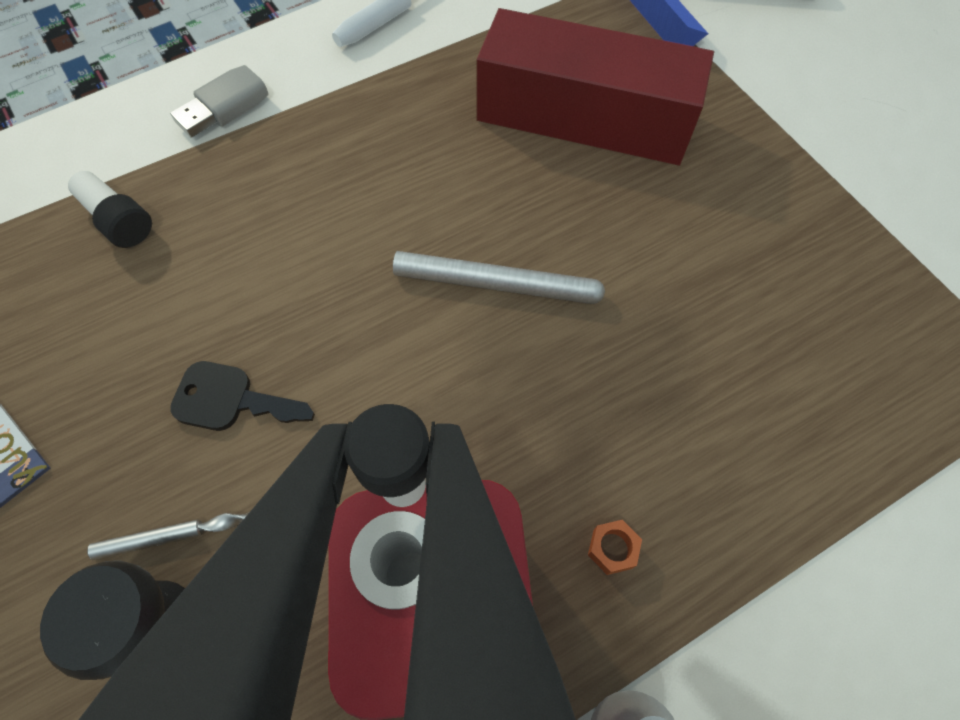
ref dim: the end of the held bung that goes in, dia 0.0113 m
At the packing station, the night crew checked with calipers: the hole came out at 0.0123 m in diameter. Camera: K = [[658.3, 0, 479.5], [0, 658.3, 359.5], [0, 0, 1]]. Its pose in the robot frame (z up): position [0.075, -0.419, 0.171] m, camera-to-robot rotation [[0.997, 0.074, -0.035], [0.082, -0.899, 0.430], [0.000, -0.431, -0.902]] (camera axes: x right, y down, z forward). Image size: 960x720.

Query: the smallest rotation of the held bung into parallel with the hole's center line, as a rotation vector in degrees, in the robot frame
[0, 0, 0]
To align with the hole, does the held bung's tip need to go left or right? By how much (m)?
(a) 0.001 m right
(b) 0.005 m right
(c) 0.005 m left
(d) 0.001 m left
d
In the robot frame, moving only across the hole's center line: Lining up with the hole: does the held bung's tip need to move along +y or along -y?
-y
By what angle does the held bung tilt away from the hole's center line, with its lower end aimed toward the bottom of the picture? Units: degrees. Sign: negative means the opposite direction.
0
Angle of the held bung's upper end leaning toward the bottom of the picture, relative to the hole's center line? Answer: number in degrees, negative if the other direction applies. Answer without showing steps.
0
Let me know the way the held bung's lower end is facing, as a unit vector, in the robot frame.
[0.00, 0.00, -1.00]
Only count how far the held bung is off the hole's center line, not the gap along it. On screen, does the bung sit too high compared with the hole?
Yes
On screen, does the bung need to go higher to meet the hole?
No
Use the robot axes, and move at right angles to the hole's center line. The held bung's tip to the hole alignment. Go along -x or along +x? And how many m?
0.000 m
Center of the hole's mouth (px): (397, 558)
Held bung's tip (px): (403, 484)
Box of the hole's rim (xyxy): [370, 531, 423, 586]
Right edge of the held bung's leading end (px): (425, 484)
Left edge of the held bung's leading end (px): (380, 484)
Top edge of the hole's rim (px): (398, 531)
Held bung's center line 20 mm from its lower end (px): (392, 458)
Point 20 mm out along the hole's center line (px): (385, 542)
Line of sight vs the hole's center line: 11°
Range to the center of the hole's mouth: 15.8 cm
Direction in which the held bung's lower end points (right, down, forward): [0.00, 0.43, 0.90]
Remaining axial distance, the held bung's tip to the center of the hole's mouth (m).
Hard to tell from nearly end-on: probably 0.003 to 0.020 m. A look from the side would help.
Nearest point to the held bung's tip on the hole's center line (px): (393, 552)
